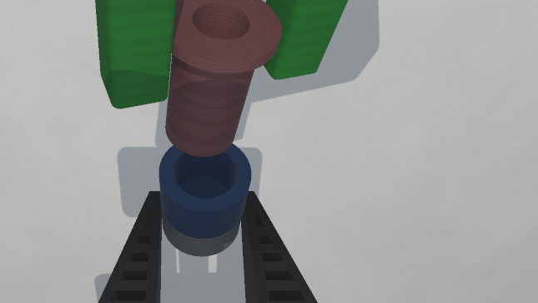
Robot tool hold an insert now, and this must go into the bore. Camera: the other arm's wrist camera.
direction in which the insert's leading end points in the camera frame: [-0.09, 0.53, 0.84]
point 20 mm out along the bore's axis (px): [210, 110]
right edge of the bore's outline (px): [236, 173]
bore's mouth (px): [205, 171]
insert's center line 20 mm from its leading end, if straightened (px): [205, 46]
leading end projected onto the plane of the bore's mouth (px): [197, 174]

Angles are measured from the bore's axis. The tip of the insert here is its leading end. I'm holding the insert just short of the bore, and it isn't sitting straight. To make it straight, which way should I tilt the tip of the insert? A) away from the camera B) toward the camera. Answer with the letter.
A

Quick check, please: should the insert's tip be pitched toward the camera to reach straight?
No

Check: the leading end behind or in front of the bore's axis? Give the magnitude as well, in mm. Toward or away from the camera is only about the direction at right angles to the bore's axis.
in front, 0.8 mm

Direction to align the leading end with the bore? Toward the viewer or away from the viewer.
away

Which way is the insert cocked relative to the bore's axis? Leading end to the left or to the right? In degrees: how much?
left, 5 deg
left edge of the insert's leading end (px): [165, 124]
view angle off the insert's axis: 43 deg

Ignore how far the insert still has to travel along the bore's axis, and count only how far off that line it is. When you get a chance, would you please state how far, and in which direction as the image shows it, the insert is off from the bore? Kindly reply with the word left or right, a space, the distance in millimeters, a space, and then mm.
left 1.7 mm

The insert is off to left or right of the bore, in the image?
Left
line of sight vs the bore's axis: 35 deg
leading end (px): [200, 129]
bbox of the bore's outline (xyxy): [173, 146, 236, 198]
